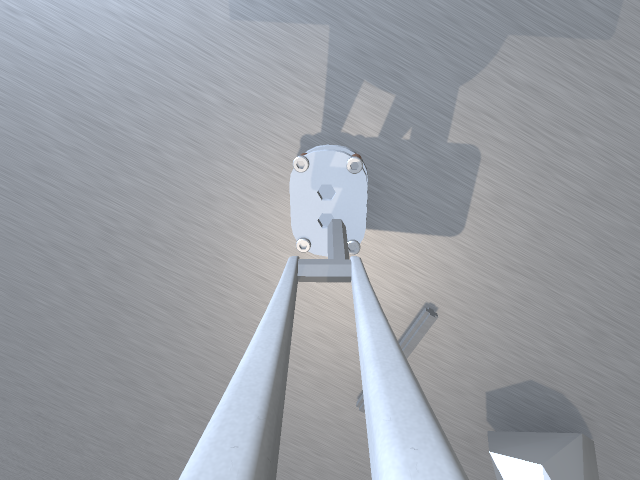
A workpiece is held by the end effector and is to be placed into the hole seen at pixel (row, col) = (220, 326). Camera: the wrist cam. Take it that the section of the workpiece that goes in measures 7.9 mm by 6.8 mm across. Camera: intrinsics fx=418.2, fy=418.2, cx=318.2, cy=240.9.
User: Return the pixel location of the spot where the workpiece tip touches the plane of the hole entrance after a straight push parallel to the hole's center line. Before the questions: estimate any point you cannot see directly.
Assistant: (337, 222)
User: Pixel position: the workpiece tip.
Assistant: (336, 226)
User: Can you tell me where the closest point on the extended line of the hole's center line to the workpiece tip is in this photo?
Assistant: (325, 224)
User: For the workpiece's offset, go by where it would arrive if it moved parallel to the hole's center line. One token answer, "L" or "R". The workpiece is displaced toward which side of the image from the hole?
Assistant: R
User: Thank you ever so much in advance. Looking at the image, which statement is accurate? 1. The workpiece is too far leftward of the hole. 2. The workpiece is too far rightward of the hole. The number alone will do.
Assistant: 2
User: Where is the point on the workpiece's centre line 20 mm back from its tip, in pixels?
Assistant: (337, 245)
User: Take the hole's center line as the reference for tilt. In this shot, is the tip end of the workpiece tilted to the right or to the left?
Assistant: It's tilted to the left.
